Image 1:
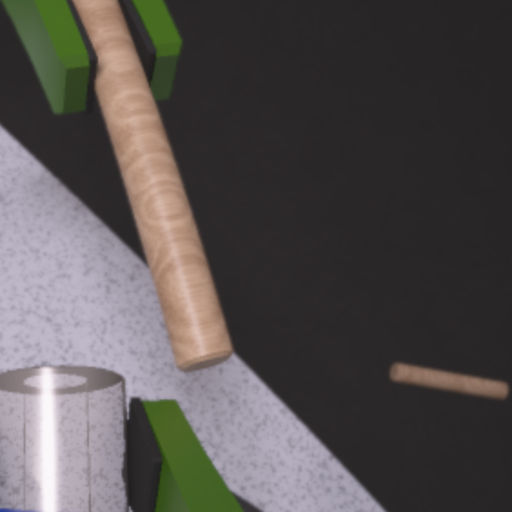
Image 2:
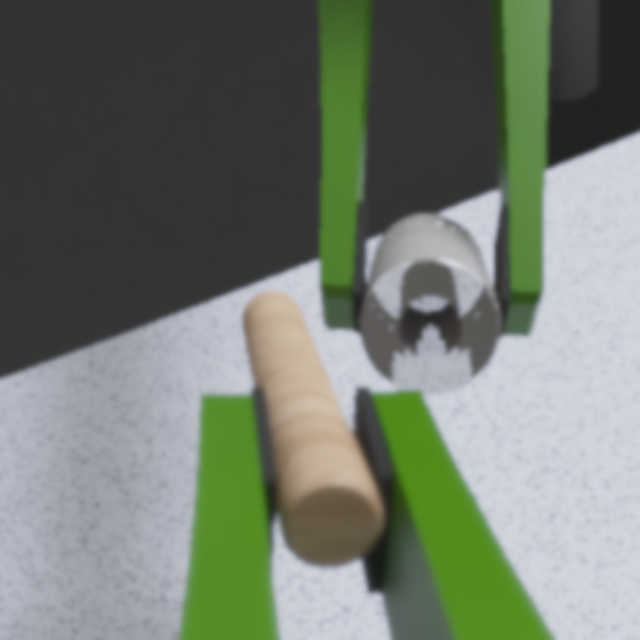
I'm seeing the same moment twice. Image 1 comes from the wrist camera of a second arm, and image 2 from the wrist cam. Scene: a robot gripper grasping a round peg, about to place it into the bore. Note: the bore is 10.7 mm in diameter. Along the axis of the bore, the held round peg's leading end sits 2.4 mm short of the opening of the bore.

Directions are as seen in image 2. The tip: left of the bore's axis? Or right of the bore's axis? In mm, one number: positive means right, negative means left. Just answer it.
-26.1

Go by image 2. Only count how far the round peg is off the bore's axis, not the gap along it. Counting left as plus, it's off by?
26.1 mm

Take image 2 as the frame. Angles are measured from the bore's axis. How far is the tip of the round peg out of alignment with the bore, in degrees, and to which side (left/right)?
11 degrees, left

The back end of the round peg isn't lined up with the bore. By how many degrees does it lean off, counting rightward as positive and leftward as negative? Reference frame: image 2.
+11°
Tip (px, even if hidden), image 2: [271, 319]
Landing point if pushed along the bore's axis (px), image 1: [207, 377]
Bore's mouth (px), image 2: [430, 328]
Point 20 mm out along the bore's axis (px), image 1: [52, 269]
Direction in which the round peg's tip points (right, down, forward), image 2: [0.01, -0.16, 0.99]
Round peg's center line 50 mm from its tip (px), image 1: [130, 113]

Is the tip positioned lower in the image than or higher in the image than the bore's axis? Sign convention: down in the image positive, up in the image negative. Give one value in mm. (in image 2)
-1.0

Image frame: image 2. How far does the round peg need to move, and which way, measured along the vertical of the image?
1.0 mm toward the bottom
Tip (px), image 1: [206, 364]
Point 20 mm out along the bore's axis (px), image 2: [431, 362]
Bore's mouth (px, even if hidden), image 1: [55, 381]
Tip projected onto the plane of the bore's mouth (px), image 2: [273, 315]
